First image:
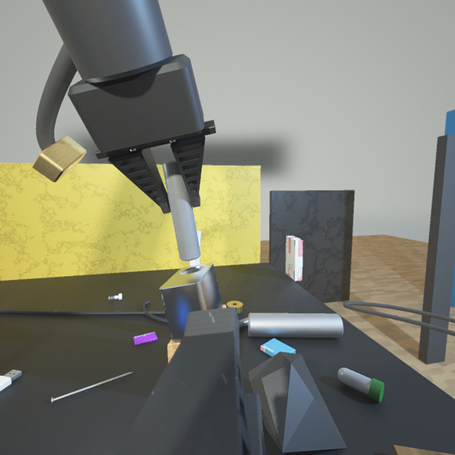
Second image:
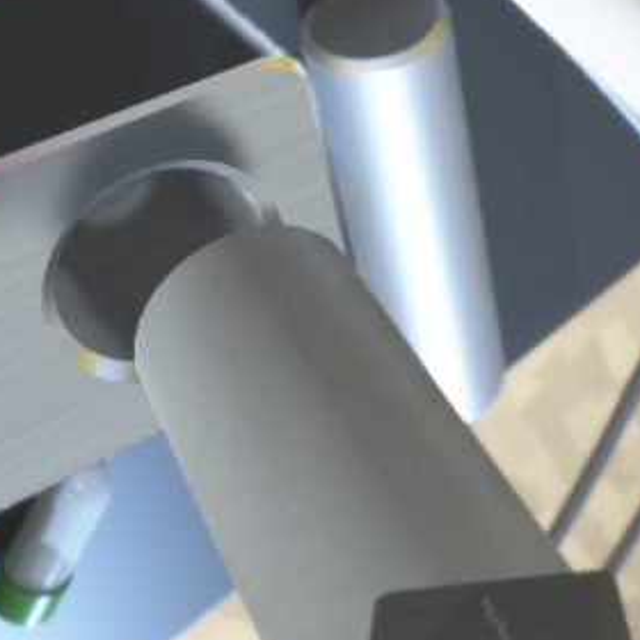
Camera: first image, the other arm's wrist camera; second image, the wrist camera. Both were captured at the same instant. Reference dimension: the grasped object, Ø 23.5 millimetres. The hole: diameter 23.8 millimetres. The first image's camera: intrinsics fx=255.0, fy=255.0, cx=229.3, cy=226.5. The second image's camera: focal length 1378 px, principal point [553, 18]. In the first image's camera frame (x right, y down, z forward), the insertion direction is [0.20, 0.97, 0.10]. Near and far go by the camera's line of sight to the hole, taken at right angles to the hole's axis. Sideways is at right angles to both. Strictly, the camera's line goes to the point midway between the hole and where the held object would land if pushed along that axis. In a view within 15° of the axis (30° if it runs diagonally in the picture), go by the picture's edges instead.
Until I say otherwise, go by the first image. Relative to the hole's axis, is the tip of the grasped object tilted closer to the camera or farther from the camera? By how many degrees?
4° farther
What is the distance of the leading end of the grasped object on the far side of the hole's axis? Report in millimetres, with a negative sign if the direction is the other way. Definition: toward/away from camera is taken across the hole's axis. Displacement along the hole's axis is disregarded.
3.7
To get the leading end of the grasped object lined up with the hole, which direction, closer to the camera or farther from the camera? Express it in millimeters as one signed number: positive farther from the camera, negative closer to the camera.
-3.7
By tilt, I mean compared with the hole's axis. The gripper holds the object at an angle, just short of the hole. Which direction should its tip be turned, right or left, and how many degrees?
Right, 2 degrees
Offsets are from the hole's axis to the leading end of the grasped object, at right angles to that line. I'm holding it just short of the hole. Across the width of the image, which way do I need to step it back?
To the left.
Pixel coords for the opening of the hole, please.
[192, 269]
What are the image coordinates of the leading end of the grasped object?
[190, 258]
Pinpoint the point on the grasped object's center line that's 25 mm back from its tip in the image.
[186, 236]
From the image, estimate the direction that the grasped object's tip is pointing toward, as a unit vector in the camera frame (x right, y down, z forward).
[0.15, 0.98, 0.16]
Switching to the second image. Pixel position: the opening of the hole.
[169, 273]
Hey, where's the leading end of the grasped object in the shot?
[243, 313]
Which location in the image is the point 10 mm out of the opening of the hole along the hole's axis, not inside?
[201, 319]
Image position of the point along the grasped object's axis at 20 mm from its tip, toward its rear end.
[316, 436]
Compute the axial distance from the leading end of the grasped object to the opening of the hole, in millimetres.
12.4
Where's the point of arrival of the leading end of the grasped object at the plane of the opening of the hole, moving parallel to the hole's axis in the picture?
[201, 256]
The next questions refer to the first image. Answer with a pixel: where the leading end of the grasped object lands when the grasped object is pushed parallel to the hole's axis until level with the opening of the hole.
[193, 269]
